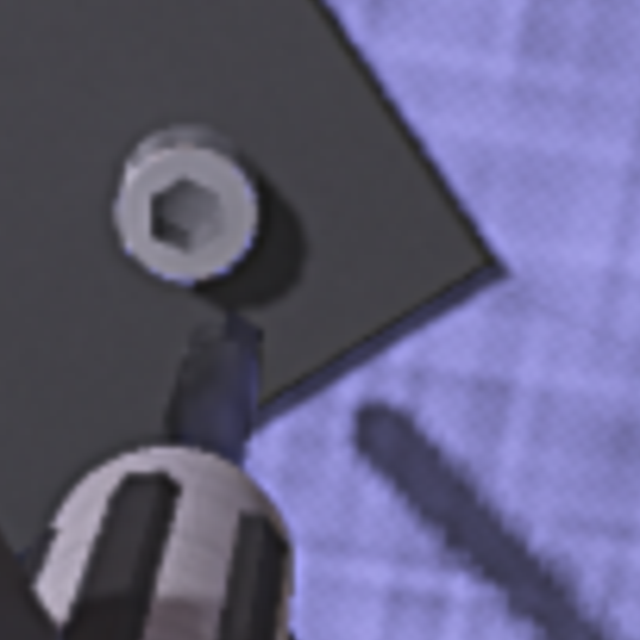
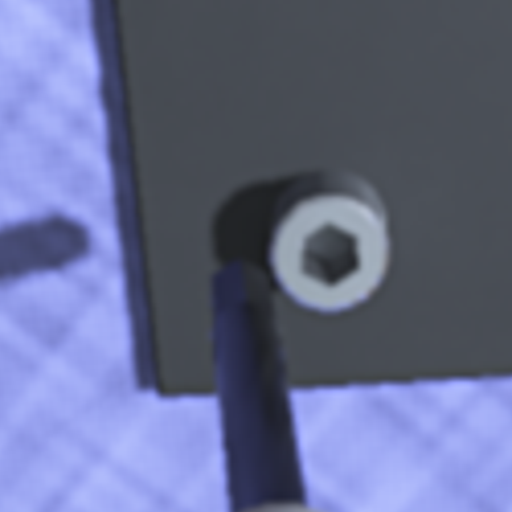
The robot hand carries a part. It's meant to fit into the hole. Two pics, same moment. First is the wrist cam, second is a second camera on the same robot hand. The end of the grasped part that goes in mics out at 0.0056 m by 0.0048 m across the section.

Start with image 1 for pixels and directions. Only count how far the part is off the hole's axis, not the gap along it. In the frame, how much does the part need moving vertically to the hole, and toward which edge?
7.1 mm, toward the top edge
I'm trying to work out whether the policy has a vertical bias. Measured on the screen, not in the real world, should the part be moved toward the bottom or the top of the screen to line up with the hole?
Top
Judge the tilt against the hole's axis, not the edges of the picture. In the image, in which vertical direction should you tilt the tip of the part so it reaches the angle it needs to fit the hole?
Up
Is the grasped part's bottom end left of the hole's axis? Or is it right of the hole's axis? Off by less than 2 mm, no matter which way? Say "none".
right
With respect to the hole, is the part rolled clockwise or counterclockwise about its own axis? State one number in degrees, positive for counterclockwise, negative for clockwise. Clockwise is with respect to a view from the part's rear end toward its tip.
-5
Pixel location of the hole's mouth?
(186, 215)
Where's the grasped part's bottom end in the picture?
(227, 345)
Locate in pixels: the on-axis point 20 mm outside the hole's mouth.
(175, 288)
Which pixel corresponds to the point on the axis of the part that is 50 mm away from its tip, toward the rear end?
(175, 553)
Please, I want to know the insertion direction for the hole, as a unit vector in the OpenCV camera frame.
[-0.01, -0.28, 0.96]
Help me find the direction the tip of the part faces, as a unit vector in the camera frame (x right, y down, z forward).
[0.03, -0.22, 0.97]
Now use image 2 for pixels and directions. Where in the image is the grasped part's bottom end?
(240, 288)
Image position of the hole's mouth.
(329, 255)
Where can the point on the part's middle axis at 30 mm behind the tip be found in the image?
(260, 443)
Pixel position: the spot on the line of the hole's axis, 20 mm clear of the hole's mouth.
(333, 344)
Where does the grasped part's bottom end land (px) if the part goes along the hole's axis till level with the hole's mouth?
(242, 247)
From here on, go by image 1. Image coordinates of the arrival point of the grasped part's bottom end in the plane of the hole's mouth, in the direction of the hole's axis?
(230, 308)
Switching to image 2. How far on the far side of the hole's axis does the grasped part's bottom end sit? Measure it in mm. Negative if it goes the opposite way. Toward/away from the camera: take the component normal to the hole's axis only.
-0.6
